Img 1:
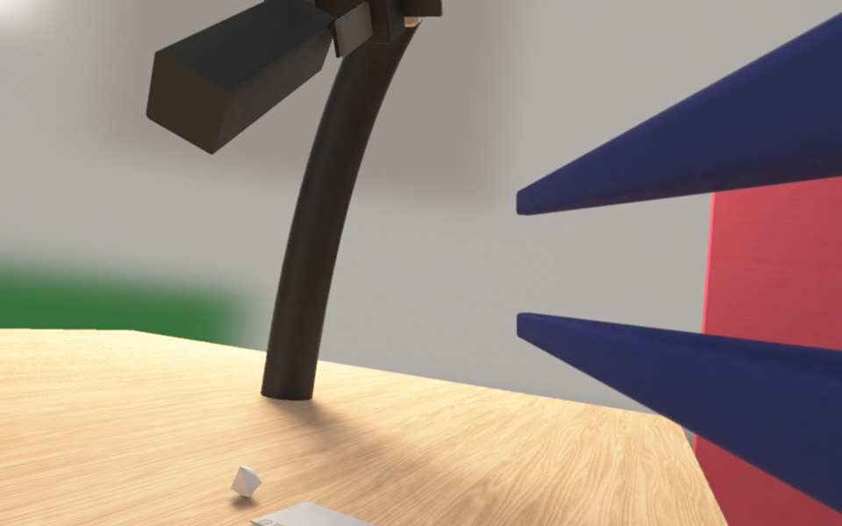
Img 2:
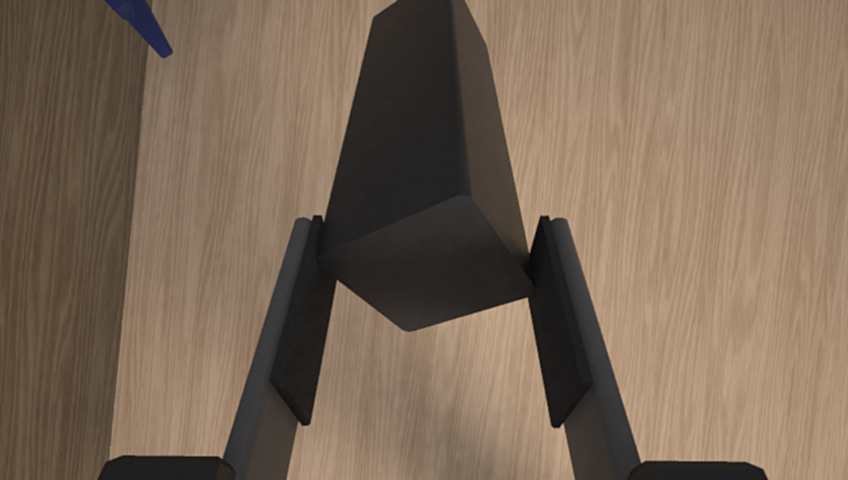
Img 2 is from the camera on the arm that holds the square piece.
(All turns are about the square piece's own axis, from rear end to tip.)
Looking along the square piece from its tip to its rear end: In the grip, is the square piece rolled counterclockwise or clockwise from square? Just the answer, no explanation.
clockwise
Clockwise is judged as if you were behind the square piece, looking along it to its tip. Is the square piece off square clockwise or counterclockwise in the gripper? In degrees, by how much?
counterclockwise, 31°
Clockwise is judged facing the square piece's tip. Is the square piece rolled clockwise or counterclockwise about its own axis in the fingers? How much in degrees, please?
clockwise, 31°
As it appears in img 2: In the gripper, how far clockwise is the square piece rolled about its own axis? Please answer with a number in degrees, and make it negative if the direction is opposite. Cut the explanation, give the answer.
-31
